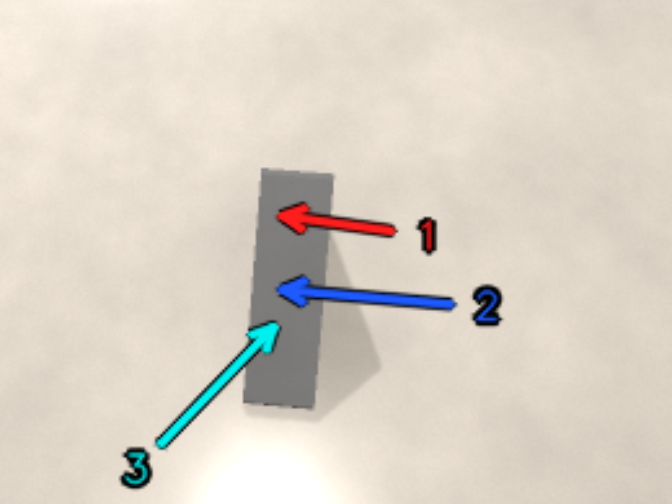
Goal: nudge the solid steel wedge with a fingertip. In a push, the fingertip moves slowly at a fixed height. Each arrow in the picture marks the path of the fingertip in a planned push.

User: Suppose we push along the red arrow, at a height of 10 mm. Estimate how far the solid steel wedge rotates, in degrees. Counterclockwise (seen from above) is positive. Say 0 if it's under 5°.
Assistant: 48
